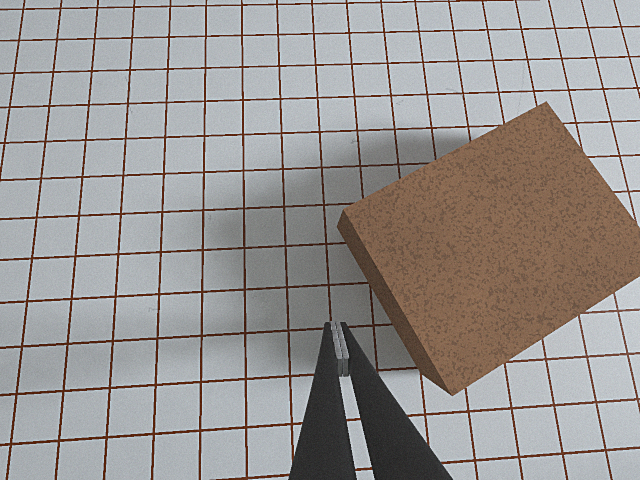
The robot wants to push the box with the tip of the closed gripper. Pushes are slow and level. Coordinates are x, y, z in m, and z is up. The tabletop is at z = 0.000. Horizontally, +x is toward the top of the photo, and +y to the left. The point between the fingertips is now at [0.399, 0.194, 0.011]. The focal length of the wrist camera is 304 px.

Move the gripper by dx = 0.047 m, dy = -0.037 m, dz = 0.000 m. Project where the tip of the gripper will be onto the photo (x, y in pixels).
[414, 219]

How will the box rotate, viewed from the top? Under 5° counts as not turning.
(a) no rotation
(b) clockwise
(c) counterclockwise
b

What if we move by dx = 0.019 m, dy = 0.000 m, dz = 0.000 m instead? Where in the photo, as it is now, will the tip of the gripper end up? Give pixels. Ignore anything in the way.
[334, 283]
